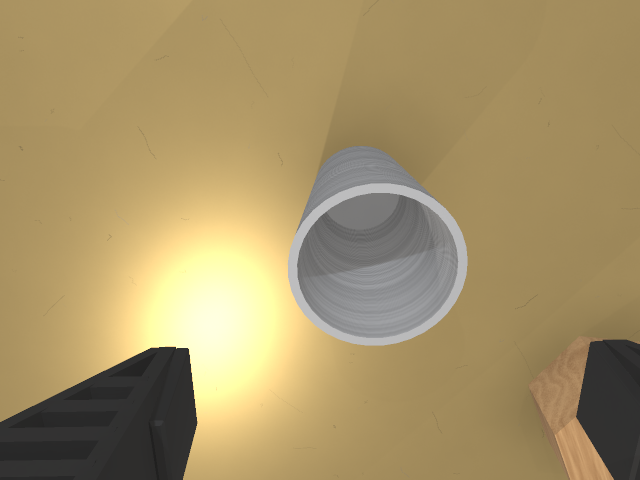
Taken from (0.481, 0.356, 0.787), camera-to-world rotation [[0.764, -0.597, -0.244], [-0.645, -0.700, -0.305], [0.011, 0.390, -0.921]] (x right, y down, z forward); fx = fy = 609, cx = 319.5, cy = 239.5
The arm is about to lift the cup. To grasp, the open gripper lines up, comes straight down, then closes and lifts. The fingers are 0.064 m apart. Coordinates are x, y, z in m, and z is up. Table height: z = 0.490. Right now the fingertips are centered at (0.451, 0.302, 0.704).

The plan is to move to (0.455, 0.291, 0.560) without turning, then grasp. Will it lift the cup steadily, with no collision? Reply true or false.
false
